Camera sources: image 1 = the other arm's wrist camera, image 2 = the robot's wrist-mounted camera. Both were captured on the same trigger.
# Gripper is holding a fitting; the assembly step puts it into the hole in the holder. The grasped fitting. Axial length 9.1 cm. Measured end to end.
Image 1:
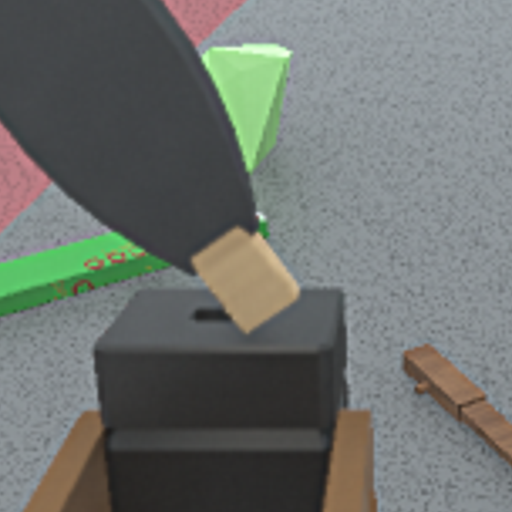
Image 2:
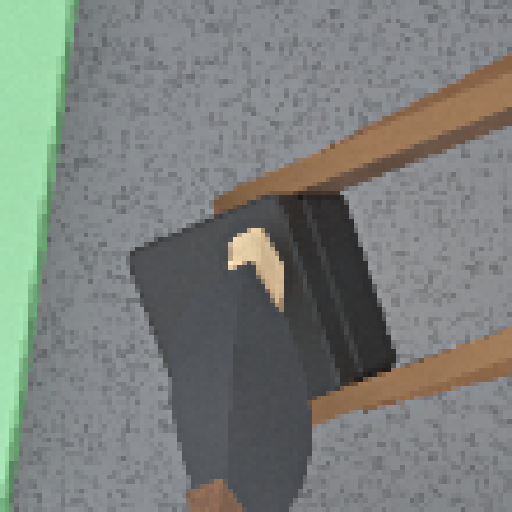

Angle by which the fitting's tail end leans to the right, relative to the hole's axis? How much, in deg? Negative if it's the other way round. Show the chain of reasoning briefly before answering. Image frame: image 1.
Tip at [272, 311]
20 mm back along its center line: [105, 90]
If it were straight, that would be at [258, 40]
The difference has a component of 157.1 px to the left
At about 14.23 px/mm, that's 157.1 / 14.23 = 11.0 mm
Its tail end leans asin(11.0 / 20) = 33° that way, so its tip points to the right
=> -33
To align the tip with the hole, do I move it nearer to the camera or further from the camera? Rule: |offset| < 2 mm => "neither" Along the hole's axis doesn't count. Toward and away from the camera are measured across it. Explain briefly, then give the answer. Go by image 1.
Image 1: tip at [272, 311], hole at [226, 314]
Image 2: tip at [258, 254], hole at [231, 320]
Let g be the gap along the axis, d the offset away from image 1's camera, and s the offset to the right in image 1
s ≈ 3.6 mm
In image 1 it looks 0.1 mm out along the axis: 0.96 g + 0.29 d - 0.01 s = 0.1
In image 2 it looks -3.8 mm out along the axis: 0.35 g + 0.9 d + 0.27 s = -3.8
Solving: g = 2.0 mm, d = -6.1 mm
=> further
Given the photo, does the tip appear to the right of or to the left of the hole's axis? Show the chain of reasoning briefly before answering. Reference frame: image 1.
Tip at [272, 311], hole at [226, 314]
Gap along the axis ≈ 1.9 mm
Pushed straight in, it lands at [273, 334]
Its miss has a component of 45.6 px to the right
Scale that way ≈ 12.6 px/mm
Offset = 45.6 / 12.6 = 3.6 mm
=> right
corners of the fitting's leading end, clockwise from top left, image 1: [248, 322], [301, 287], [298, 298], [243, 335]
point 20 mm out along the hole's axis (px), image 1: [209, 60]
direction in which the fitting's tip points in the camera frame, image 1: [0.56, 0.76, 0.34]
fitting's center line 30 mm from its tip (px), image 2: [235, 469]
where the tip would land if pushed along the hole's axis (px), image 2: [265, 253]
